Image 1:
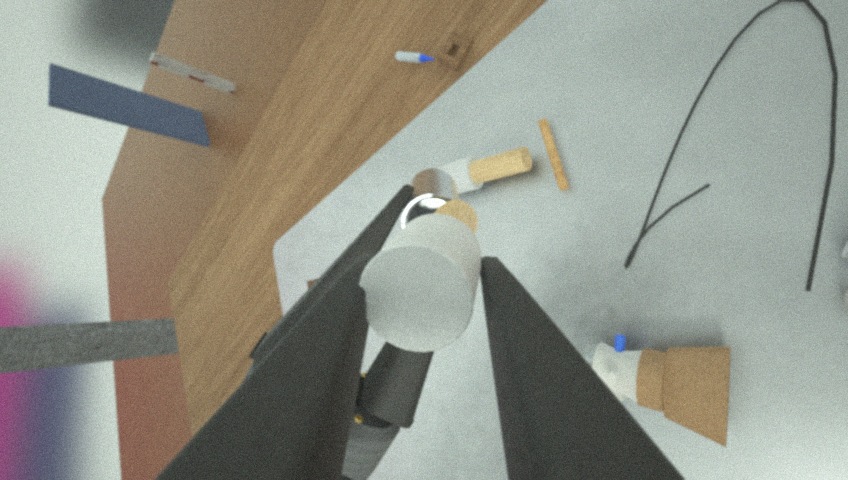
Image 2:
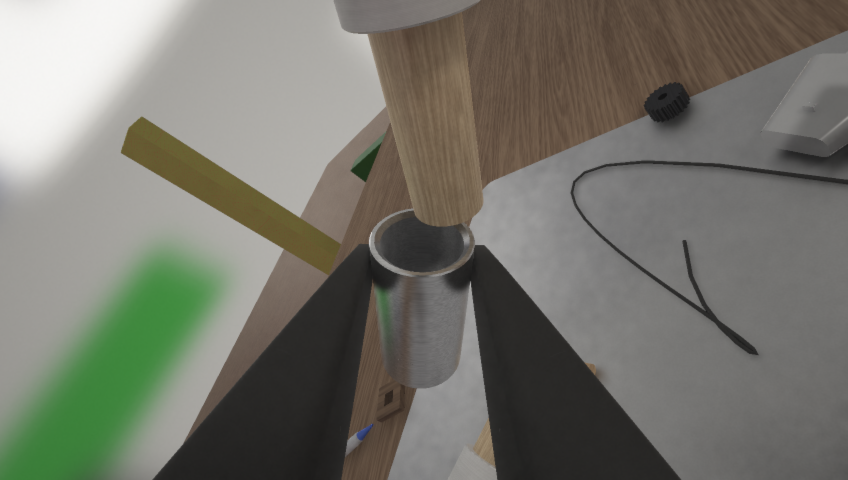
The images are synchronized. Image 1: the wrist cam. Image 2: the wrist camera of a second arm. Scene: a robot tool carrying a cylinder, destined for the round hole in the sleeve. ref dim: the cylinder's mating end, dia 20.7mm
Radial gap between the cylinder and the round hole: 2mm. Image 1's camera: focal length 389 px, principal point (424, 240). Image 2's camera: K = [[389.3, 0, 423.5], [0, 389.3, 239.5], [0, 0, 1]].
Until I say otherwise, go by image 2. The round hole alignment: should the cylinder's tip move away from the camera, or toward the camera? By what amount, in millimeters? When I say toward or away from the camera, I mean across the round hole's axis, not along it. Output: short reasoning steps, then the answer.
Image 2: tip at (448, 203), round hole at (422, 238)
Image 1: tip at (455, 221), round hole at (432, 224)
Let g be the gap along the axis, d the offset away from image 2's camera, and s the offset to the right in image 2
s ≈ 7.3 mm
In image 2 it looks 10.2 mm out along the axis: 0.76 g + 0.65 d - 0.03 s = 10.2
In image 1 it looks -1.1 mm out along the axis: 0.34 g - 0.79 d + 0.51 s = -1.1
Solving: g = 6.2 mm, d = 8.8 mm
Answer: toward, 8.8 mm
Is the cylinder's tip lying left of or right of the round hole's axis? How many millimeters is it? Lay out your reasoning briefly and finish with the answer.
Tip at (448, 203), round hole at (422, 238)
Gap along the axis ≈ 6.3 mm
Pushed straight in, it lands at (447, 220)
Its miss has a component of 24.5 px right
Scale that way ≈ 3.36 px/mm
Offset = 24.5 / 3.36 = 7.3 mm
Answer: right, 7.3 mm
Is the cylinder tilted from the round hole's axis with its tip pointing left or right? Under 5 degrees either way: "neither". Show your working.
Tip at (448, 203)
50 mm back along its center line: (412, 15)
If it were straight, that would be at (460, 10)
The difference has a component of 47.7 px left
At about 4.72 px/mm, that's 47.7 / 4.72 = 10.1 mm
Its back end leans asin(10.1 / 50) = 12° that way, so its tip points right
Answer: right
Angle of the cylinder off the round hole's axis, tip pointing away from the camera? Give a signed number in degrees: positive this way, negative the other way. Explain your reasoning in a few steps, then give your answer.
If it were straight, the cylinder would be seen about 55° from end-on
It's seen about 54° from end-on
Its back end leans 55 - 54 = 1° toward the camera, so its tip points away from the camera
Answer: 1
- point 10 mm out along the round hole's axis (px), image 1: (432, 231)
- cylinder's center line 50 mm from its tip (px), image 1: (437, 255)
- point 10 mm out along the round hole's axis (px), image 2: (422, 210)
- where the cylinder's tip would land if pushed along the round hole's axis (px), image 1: (455, 217)
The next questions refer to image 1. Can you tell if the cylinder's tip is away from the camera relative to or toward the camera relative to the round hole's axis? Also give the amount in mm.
toward, 2.5 mm
